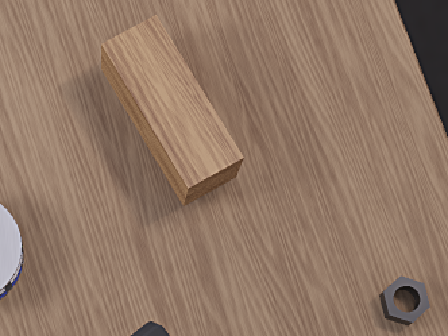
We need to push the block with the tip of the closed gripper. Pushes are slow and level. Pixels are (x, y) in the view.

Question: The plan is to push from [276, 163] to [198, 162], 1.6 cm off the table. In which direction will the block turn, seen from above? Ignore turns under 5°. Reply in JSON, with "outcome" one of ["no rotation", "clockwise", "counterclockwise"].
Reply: {"outcome": "clockwise"}
